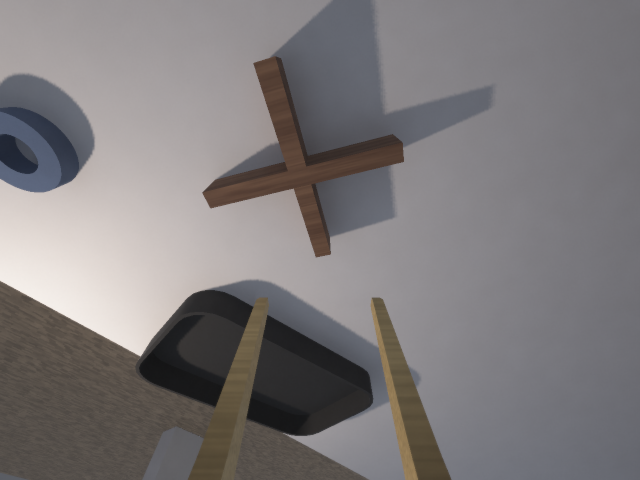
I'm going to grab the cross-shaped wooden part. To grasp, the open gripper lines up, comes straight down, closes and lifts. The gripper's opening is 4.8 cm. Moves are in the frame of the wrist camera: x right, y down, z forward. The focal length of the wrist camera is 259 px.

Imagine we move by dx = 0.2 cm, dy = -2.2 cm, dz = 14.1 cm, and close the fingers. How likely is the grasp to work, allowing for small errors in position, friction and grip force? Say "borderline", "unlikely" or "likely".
likely
